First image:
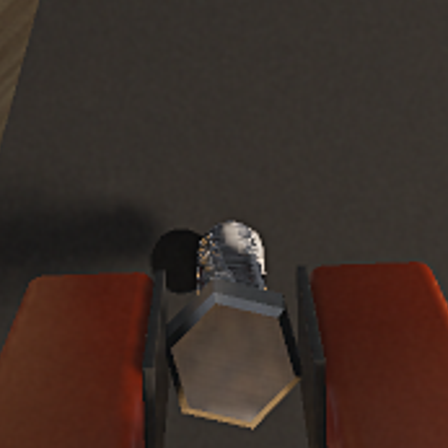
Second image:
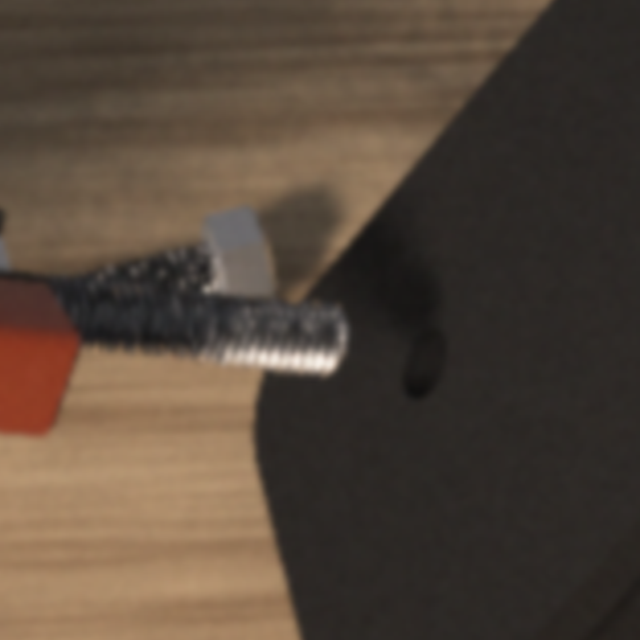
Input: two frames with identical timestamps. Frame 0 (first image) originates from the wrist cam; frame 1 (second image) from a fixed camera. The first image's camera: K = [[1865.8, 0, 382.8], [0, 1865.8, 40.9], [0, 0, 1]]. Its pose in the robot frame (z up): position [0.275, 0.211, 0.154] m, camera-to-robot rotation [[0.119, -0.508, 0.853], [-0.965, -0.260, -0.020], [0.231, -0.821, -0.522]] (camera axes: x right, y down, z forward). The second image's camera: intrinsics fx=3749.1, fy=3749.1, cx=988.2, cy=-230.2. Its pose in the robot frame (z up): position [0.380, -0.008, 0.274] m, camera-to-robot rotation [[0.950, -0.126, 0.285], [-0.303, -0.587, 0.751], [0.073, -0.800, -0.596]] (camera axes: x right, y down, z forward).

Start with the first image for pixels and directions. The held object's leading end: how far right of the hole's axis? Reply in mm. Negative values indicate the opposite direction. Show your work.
Tip at [230, 251], hole at [181, 261]
Gap along the axis ≈ 12.9 mm
Pushed straight in, it lands at [232, 247]
Its miss has a component of 51.3 px right
Scale that way ≈ 10.11 px/mm
Offset = 51.3 / 10.11 = 5.1 mm
So: 5.1
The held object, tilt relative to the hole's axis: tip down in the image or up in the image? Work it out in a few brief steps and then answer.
Tip at [230, 251]
30 mm back along its center line: [232, 341]
If it were straight, that would be at [223, 263]
The difference has a component of 79.0 px down in the image
At about 13.15 px/mm, that's 79.0 / 13.15 = 6.0 mm
Its tail end leans asin(6.0 / 30) = 12° that way, so its tip points up in the image
So: up
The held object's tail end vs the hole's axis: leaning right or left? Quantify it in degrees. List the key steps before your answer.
Tip at [230, 251]
30 mm back along its center line: [232, 341]
If it were straight, that would be at [223, 263]
The difference has a component of 9.5 px right
At about 13.09 px/mm, that's 9.5 / 13.09 = 0.7 mm
Its tail end leans asin(0.7 / 30) = 1° that way, so its tip points left
So: right, 1°
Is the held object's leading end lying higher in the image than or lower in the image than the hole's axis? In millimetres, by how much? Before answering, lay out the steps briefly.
Tip at [230, 251], hole at [181, 261]
Gap along the axis ≈ 12.9 mm
Pushed straight in, it lands at [232, 247]
Its miss has a component of 13.5 px up in the image
Scale that way ≈ 10.13 px/mm
Offset = 13.5 / 10.13 = 1.3 mm
So: higher, 1.3 mm
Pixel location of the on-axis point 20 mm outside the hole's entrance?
[171, 269]
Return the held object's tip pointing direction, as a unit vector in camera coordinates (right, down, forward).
[-0.09, -0.12, 0.99]
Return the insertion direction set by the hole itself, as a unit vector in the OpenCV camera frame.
[-0.06, 0.08, 0.99]
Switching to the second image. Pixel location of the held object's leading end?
[331, 339]
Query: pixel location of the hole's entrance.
[425, 363]
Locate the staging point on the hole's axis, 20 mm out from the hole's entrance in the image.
[234, 298]
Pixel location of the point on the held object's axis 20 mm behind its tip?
[109, 316]
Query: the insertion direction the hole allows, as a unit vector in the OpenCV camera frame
[0.71, 0.37, 0.60]
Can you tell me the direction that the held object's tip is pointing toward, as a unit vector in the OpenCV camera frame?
[0.79, 0.18, 0.59]
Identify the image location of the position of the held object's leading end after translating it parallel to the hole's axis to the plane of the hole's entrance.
[453, 381]
